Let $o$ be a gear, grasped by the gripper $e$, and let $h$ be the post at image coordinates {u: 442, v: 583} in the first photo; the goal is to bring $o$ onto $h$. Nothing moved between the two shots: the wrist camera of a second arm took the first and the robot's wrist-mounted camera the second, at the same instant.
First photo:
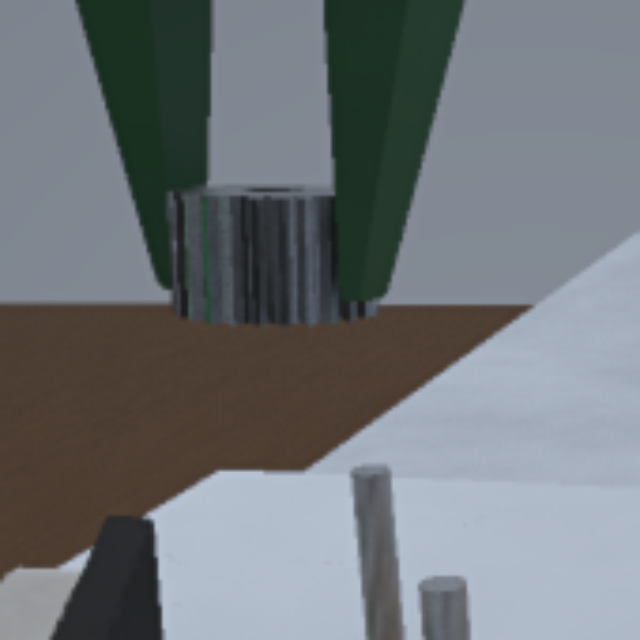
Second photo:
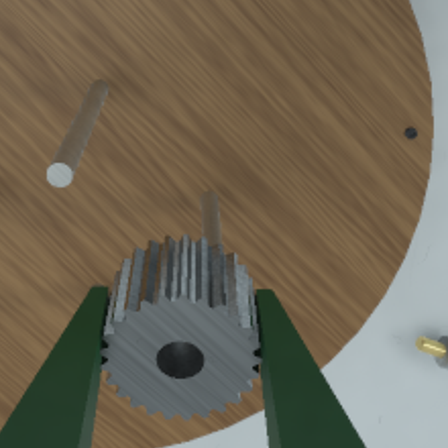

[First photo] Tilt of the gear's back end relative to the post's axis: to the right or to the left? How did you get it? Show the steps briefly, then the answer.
Leading end at (275, 312)
10 mm back along its center line: (273, 231)
If it were straight, that would be at (267, 231)
The difference has a component of 6.0 px to the right
At about 8.15 px/mm, that's 6.0 / 8.15 = 0.7 mm
Its back end leans asin(0.7 / 10) = 4° that way, so its leading end points to the left
So: right
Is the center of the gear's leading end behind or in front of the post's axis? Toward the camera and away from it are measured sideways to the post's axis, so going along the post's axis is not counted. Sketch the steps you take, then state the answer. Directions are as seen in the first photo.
The first photo: leading end at (275, 312), post at (442, 583)
The second photo: leading end at (183, 294), post at (59, 175)
Let g be the gap along the axis, d the offset away from the first photo's camera, and s the offset to the right in the first photo
s ≈ -17.3 mm
In the first photo it looks 35.5 mm out along the axis: 0.94 g + 0.33 d + 0.01 s = 35.5
In the second photo it looks 28.8 mm across the axis (right is positive): 0.87 d - 0.5 s = 28.8
Solving: g = 29.8 mm, d = 23.2 mm
So: behind
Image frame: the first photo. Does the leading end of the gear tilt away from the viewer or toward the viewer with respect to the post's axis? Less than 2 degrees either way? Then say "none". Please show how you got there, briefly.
If it were straight, the gear would be seen about 79° from end-on
It's seen about 83° from end-on
Its back end leans 83 - 79 = 4° away from the viewer, so its leading end points toward the viewer
So: toward
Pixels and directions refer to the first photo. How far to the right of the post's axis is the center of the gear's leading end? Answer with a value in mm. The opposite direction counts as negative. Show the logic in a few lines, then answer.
Leading end at (275, 312), post at (442, 583)
Gap along the axis ≈ 29.6 mm
Pushed straight on, it lands at (299, 536)
Its miss has a component of 138.2 px to the left
Scale that way ≈ 7.99 px/mm
Offset = 138.2 / 7.99 = 17.3 mm
So: -17.3
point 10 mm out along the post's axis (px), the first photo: (436, 504)
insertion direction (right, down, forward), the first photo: [0.05, 0.93, 0.36]
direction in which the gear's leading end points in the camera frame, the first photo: [-0.01, 0.96, 0.29]
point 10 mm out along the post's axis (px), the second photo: (50, 196)
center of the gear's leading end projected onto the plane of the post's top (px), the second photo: (183, 213)
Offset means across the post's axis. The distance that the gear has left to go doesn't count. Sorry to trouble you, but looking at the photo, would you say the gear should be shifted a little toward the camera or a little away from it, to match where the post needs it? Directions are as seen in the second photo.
toward
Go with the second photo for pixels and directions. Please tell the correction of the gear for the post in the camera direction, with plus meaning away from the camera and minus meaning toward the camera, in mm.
-3.0 mm
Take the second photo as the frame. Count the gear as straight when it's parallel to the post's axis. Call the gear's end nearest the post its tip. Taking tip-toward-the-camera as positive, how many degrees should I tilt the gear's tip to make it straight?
-6 degrees
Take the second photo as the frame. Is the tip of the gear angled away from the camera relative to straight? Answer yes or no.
no
